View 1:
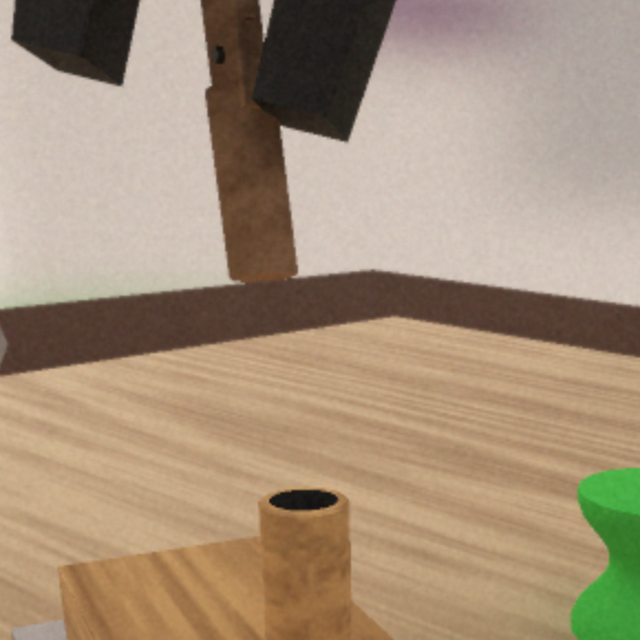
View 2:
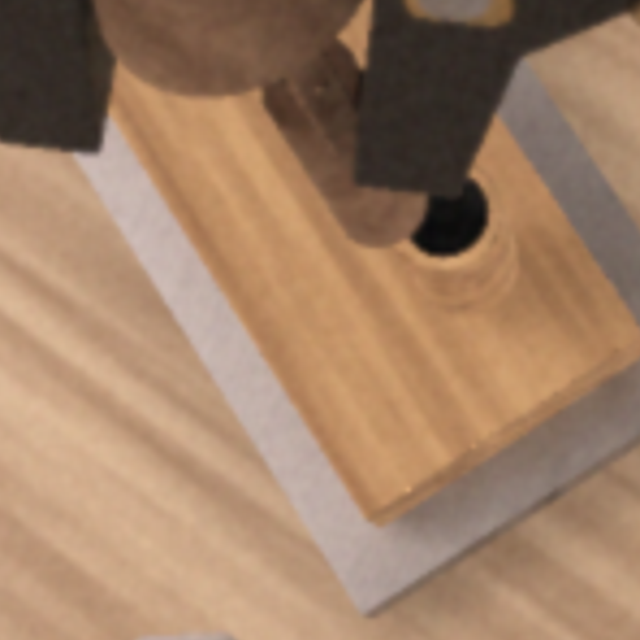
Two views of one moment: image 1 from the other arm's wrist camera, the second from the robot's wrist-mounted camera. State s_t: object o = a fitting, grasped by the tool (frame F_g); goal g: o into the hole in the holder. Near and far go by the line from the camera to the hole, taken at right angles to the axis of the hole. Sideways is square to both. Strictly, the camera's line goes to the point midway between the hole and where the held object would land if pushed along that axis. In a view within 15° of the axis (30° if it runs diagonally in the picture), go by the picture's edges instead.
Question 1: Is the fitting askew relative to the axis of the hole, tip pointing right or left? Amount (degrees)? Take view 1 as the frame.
right, 5°
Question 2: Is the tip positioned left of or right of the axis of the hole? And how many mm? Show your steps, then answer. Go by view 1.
Tip at [264, 277], hole at [304, 499]
Gap along the axis ≈ 29.7 mm
Pushed straight in, it lands at [275, 516]
Its miss has a component of 29.1 px left
Scale that way ≈ 7.83 px/mm
Offset = 29.1 / 7.83 = 3.7 mm
Answer: left, 3.7 mm
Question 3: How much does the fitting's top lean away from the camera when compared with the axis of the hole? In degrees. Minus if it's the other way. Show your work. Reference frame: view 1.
If it were straight, the fitting would be seen about 83° from end-on
It's seen about 97° from end-on
Its top leans 97 - 83 = 14° away from the camera, so its tip points towards the camera
Answer: 14
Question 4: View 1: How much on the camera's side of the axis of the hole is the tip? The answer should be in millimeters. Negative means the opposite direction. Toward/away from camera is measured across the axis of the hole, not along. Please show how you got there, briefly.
View 1: tip at [264, 277], hole at [304, 499]
View 2: tip at [383, 208], hole at [445, 214]
Let g be the gap along the axis, d the offset away from view 1's camera, and s the offset to the right in view 1
s ≈ -3.7 mm
In view 1 it looks 26.1 mm out along the axis: 0.95 g + 0.31 d = 26.1
In view 2 it looks 2.7 mm out along the axis: 0.28 g + 0.95 d - 0.16 s = 2.7
Solving: g = 29.6 mm, d = -6.5 mm
Answer: 6.5
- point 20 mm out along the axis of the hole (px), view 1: [298, 349]
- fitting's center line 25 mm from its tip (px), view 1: [235, 53]
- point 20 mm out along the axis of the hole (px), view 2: [421, 157]
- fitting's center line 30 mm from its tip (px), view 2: [270, 15]
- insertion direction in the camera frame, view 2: [0.22, 0.03, 0.97]
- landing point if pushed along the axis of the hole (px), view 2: [424, 284]
